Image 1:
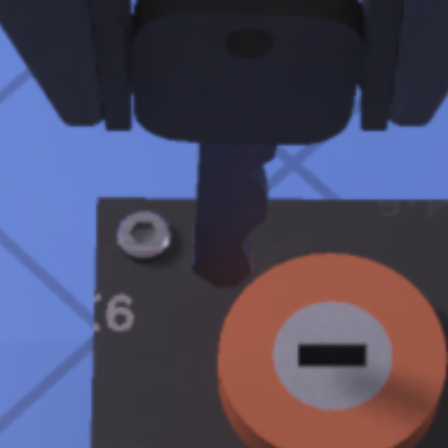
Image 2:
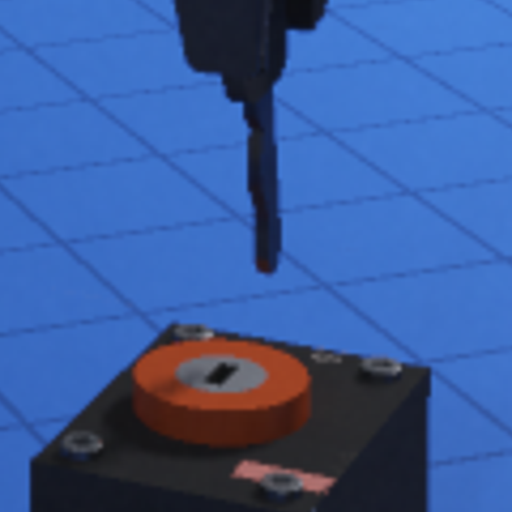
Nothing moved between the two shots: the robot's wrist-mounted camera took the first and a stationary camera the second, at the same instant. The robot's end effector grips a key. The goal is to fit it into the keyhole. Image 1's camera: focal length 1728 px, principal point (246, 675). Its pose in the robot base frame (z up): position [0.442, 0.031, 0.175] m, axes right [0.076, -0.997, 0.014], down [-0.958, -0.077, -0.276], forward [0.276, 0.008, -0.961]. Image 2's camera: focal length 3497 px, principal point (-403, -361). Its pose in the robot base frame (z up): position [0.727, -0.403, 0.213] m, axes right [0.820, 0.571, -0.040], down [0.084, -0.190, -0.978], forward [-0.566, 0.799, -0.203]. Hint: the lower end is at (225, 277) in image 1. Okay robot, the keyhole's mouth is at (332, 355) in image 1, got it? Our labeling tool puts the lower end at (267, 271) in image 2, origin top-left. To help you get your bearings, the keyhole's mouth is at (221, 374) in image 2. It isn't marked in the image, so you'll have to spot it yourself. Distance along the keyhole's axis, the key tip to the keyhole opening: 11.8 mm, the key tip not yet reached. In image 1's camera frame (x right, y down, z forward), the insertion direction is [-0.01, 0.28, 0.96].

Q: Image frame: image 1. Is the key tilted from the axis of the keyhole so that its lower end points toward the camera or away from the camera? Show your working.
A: Lower end at (225, 277)
30 mm back along its center line: (241, 113)
If it were straight, that would be at (226, 100)
The difference has a component of 11.0 px toward the camera
At about 10.3 px/mm, that's 11.0 / 10.3 = 1.1 mm
Its top leans asin(1.1 / 30) = 2° that way, so its lower end points away from the camera
=> Away

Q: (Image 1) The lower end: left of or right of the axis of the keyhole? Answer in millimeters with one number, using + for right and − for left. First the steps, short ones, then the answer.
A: Lower end at (225, 277), keyhole at (332, 355)
Gap along the axis ≈ 11.8 mm
Pushed straight in, it lands at (225, 331)
Its miss has a component of 109.1 px left
Scale that way ≈ 9.29 px/mm
Offset = 109.1 / 9.29 = 11.7 mm
=> -11.7

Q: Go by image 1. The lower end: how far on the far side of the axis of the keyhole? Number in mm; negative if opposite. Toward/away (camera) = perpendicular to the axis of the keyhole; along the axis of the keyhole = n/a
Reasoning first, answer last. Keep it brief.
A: Image 1: lower end at (225, 277), keyhole at (332, 355)
Image 2: lower end at (267, 271), keyhole at (221, 374)
Let g be the gap along the axis, d the offset away from image 1's camera, and s the offset to the right in image 1
s ≈ -11.7 mm
In image 1 it looks 6.3 mm out along the axis: 0.45 g + 0.89 d + 0.06 s = 6.3
In image 2 it looks 14.7 mm out along the axis: 0.92 g - 0.17 d - 0.37 s = 14.7
Solving: g = 11.6 mm, d = 2.0 mm
=> 2.0
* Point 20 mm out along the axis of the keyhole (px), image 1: (345, 261)
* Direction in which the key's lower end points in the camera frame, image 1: [-0.06, 0.24, 0.97]
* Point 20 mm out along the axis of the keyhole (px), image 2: (220, 242)
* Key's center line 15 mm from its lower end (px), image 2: (262, 174)
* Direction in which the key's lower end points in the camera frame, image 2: [0.10, 0.97, 0.22]
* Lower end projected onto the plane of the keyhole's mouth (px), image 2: (267, 347)

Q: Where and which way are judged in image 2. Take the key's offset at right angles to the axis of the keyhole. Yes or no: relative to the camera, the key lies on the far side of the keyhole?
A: Yes

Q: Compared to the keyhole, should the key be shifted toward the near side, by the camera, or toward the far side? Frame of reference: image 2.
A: Toward the near side, 9.9 mm.
